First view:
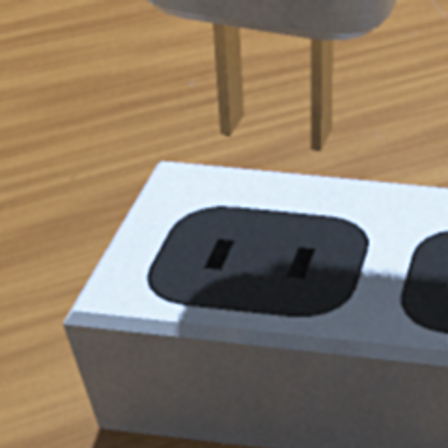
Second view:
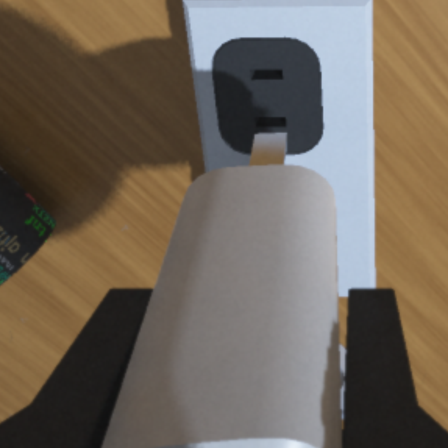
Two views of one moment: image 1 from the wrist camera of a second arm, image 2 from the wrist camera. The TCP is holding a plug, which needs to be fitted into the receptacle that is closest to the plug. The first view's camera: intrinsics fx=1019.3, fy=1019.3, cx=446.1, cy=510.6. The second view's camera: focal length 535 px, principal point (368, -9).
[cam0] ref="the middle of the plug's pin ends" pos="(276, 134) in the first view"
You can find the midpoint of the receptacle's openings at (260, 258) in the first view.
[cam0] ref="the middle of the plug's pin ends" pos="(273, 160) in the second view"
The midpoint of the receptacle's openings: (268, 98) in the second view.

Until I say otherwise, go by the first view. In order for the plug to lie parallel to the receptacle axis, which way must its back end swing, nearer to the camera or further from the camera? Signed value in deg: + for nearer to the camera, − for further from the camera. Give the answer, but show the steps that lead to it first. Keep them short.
Leading end at (276, 134)
10 mm back along its center line: (275, 62)
If it were straight, that would be at (268, 64)
The difference has a component of 1.8 px further from the camera
At about 3.68 px/mm, that's 1.8 / 3.68 = 0.5 mm
Its back end leans asin(0.5 / 10) = 3° that way, so its leading end points nearer to the camera
Answer: 3

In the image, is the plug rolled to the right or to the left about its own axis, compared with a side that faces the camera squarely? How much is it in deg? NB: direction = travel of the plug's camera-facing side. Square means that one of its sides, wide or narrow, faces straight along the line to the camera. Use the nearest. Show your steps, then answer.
Across its leading end, its midline runs from (227, 126) to (326, 142)
Square to the camera, that would run from (225, 132) to (327, 135)
So it's rolled about 16° to the left
Answer: 16° left

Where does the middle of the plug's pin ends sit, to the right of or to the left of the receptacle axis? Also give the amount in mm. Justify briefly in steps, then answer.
Leading end at (276, 134), receptacle at (260, 258)
Gap along the axis ≈ 18.5 mm
Pushed straight in, it lands at (290, 245)
Its miss has a component of 31.6 px to the right
Scale that way ≈ 6.62 px/mm
Offset = 31.6 / 6.62 = 4.8 mm
Answer: 4.8 mm right

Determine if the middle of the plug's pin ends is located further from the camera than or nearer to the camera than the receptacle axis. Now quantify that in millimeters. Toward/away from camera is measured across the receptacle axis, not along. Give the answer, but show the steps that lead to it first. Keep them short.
The first view: leading end at (276, 134), receptacle at (260, 258)
The second view: leading end at (273, 160), receptacle at (268, 98)
Let g be the gap along the axis, d the offset away from the first view's camera, and s the offset to the right in the first view
s ≈ 4.8 mm
In the first view it looks 16.4 mm out along the axis: 0.81 g + 0.58 d - 0.01 s = 16.4
In the second view it looks 11.4 mm out along the axis: 0.53 g - 0.54 d + 0.65 s = 11.4
Solving: g = 18.4 mm, d = 2.7 mm
Answer: 2.7 mm further

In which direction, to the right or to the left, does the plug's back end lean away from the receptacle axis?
Right

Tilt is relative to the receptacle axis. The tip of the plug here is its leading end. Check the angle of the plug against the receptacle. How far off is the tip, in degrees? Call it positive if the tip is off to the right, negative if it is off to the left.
-5°
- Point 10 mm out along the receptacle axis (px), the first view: (251, 200)
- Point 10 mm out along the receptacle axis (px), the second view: (260, 122)
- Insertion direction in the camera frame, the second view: [0.00, -0.32, 0.95]
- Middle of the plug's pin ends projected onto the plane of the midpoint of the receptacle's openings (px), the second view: (286, 112)

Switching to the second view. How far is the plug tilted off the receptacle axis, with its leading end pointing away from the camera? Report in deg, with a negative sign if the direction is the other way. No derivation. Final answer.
-2

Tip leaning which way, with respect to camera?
Toward the camera.
